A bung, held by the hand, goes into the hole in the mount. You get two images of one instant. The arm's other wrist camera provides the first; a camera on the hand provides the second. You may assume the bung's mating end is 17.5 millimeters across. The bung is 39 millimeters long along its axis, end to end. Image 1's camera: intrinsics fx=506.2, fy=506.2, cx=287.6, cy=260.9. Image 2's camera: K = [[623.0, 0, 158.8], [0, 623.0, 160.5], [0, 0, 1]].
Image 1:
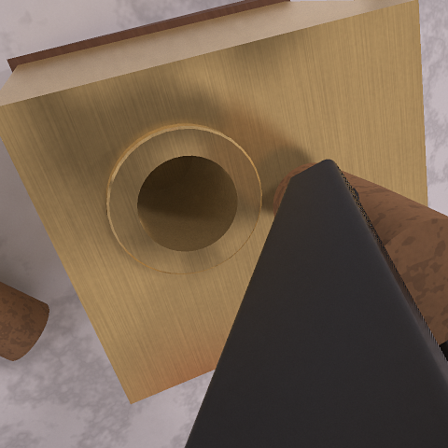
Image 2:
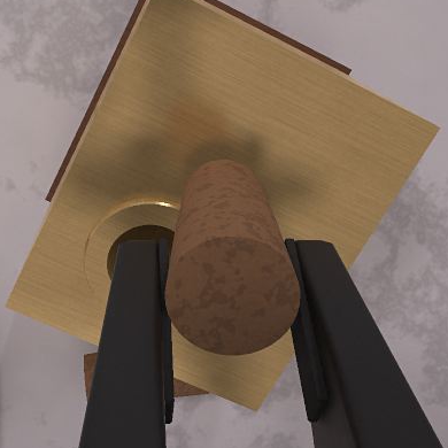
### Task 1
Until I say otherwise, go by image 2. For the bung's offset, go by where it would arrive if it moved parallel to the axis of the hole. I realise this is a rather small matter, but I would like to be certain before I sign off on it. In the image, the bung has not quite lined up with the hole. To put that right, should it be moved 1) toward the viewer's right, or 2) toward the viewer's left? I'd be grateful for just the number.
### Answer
2
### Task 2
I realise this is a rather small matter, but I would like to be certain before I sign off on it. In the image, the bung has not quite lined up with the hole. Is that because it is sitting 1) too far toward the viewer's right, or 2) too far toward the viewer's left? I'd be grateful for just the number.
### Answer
1
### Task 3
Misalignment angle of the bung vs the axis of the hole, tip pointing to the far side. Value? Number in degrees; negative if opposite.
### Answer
0
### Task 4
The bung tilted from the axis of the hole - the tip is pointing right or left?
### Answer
Right
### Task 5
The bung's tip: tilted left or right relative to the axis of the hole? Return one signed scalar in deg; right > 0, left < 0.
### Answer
4
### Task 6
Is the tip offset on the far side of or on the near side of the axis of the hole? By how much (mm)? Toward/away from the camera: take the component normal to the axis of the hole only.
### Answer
15.3 mm to the near side
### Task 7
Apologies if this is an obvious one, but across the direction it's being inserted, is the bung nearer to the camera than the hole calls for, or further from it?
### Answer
nearer
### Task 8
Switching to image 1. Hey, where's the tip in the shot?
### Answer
(311,202)
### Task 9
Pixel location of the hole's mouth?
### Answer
(189,205)
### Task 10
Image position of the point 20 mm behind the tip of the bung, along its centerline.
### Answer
(358,238)
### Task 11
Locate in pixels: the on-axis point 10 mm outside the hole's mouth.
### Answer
(202,225)
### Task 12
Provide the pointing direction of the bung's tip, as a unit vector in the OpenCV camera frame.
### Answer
[-0.33, -0.38, 0.87]
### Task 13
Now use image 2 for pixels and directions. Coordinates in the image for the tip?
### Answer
(222,196)
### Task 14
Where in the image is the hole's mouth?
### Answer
(150,264)
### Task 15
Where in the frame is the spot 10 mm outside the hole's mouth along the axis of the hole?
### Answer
(149,287)
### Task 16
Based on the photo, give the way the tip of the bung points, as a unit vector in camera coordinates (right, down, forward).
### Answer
[0.06, -0.31, 0.95]
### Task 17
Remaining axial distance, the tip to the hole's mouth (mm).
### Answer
4.6 mm
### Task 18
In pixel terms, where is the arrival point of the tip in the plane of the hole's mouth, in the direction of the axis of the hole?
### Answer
(220,188)
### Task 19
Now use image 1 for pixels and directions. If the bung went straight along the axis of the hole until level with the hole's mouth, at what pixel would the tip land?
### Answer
(301,195)
